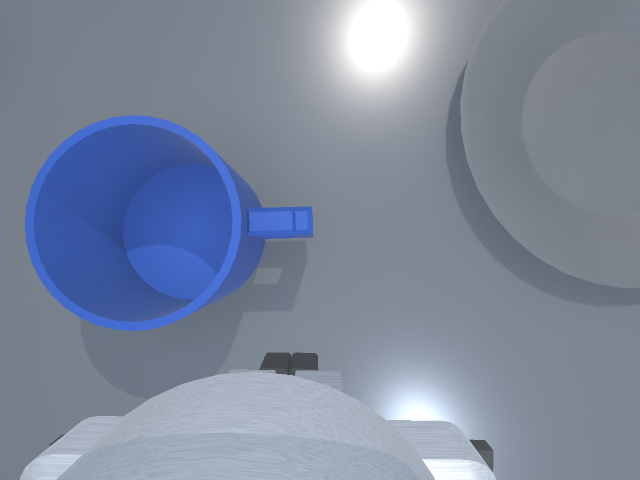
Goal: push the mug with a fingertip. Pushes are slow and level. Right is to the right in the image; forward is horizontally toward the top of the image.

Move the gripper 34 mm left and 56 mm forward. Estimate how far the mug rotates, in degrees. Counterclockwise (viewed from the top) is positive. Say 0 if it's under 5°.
13

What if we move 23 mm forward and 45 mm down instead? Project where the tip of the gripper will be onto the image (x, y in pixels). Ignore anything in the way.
(296, 303)

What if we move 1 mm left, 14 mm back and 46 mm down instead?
(294, 372)

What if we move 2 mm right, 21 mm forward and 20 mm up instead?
(292, 331)

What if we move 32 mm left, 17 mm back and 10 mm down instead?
(221, 403)

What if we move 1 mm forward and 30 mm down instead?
(295, 351)
